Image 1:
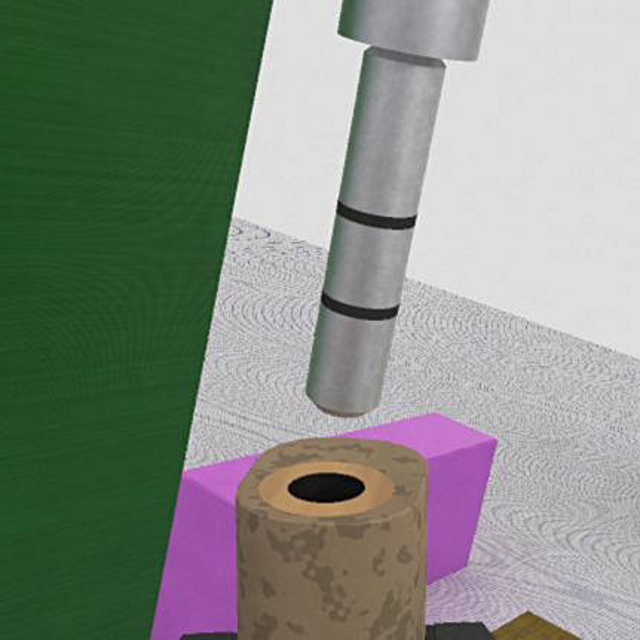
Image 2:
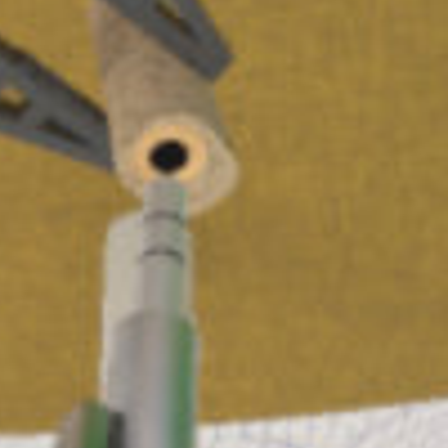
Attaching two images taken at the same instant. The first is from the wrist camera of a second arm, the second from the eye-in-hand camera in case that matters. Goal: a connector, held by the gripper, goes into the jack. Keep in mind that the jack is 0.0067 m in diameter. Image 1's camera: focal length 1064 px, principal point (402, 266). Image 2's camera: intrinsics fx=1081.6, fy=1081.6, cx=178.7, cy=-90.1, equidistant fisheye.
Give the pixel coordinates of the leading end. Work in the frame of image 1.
(340, 405)
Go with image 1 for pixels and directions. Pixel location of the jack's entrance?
(326, 487)
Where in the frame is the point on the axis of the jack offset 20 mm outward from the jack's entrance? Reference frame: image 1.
(326, 258)
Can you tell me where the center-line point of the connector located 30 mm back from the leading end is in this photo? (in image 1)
(407, 46)
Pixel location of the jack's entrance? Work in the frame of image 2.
(169, 156)
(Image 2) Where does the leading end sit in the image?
(166, 188)
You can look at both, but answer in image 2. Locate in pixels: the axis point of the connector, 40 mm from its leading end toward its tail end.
(150, 400)
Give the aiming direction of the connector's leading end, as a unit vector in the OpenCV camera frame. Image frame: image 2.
[0.04, -0.42, 0.91]
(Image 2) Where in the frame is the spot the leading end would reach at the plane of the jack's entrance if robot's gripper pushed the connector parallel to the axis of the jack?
(159, 158)
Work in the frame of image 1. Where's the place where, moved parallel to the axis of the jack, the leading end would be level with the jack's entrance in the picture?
(340, 492)
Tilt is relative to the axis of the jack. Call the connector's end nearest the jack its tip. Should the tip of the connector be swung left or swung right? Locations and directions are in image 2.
It should be swung left.
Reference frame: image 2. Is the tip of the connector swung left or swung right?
It's swung right.
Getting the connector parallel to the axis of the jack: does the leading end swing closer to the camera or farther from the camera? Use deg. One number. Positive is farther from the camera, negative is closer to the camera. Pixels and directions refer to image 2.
0
